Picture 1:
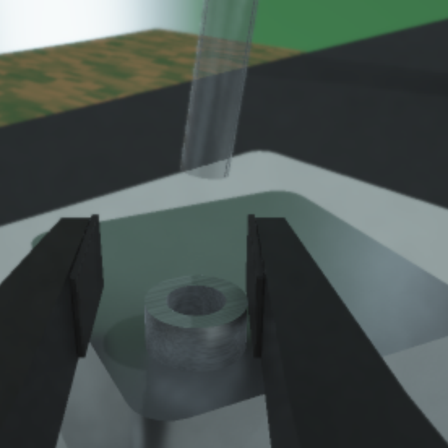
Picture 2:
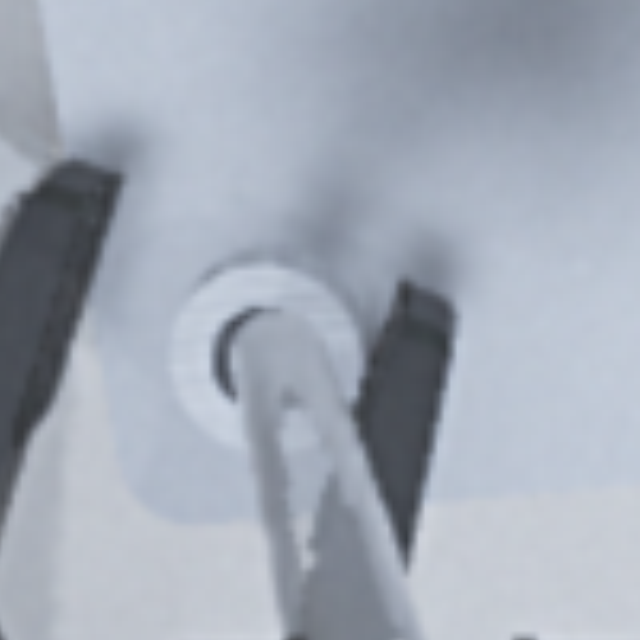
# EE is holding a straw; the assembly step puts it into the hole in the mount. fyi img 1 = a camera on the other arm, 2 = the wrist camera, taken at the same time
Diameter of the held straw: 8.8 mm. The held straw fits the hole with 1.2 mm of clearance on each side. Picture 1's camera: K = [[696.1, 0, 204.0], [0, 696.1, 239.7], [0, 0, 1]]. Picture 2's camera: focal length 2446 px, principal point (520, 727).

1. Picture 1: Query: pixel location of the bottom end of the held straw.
(204, 171)
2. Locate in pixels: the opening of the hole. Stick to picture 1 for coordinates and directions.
(196, 300)
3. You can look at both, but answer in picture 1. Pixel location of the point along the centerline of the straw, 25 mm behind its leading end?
(226, 28)
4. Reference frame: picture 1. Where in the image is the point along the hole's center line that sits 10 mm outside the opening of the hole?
(196, 251)
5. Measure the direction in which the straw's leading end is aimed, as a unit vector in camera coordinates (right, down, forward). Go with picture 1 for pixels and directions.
[-0.15, 0.92, 0.37]
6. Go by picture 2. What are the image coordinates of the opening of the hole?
(265, 361)
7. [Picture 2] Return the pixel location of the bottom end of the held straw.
(279, 357)
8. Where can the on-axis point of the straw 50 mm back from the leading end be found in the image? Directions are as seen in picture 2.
(322, 520)
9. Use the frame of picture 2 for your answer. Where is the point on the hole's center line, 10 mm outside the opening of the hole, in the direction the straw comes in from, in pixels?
(255, 386)
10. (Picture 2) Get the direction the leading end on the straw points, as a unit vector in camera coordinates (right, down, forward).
[-0.15, -0.37, 0.92]
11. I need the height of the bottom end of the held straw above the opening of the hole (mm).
23 mm
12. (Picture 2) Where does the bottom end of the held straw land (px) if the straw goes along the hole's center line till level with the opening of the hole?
(300, 301)
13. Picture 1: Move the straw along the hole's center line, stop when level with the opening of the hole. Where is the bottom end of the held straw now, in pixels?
(203, 281)
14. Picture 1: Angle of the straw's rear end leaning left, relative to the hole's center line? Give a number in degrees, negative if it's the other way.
-8
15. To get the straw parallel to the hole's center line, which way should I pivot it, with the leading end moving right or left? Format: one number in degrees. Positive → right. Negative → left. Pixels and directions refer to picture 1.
8
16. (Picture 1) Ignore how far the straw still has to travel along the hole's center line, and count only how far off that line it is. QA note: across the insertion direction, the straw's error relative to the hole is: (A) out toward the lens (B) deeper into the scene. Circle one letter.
B
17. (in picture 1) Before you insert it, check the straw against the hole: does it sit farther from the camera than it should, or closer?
Farther
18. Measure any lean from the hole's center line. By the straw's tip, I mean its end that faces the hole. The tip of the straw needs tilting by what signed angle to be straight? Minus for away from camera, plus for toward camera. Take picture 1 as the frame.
-4°
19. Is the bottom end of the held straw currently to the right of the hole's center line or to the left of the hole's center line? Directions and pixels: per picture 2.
Right
